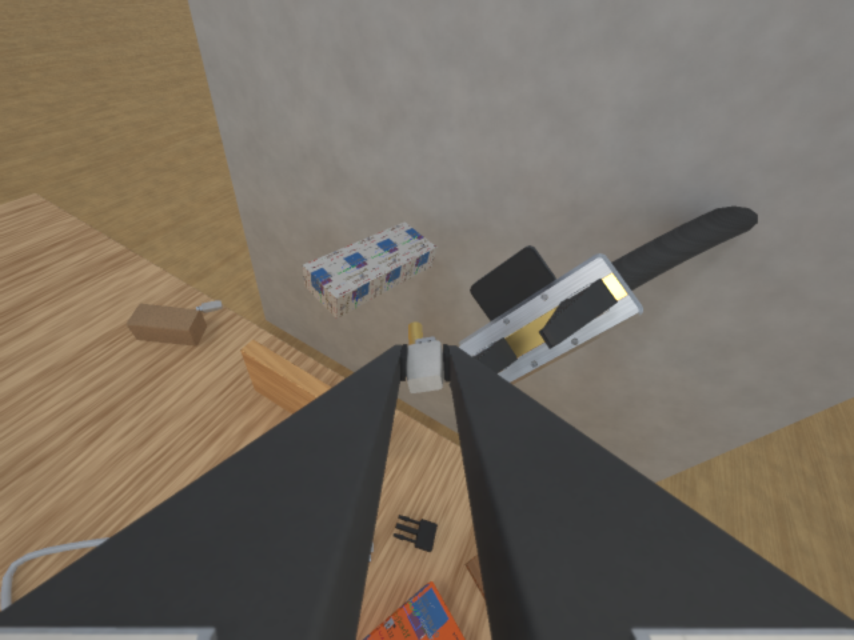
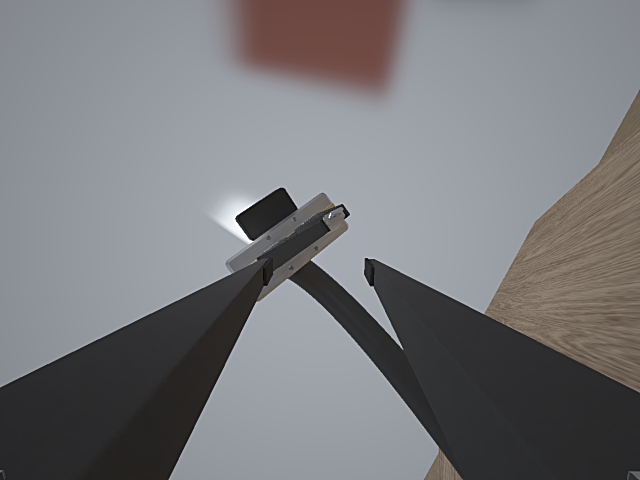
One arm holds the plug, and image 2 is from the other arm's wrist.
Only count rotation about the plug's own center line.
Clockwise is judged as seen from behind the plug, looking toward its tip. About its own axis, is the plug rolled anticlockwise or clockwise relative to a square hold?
anticlockwise
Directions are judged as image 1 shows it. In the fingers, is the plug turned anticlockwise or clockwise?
anticlockwise
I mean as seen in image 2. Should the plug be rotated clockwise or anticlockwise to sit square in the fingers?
anticlockwise
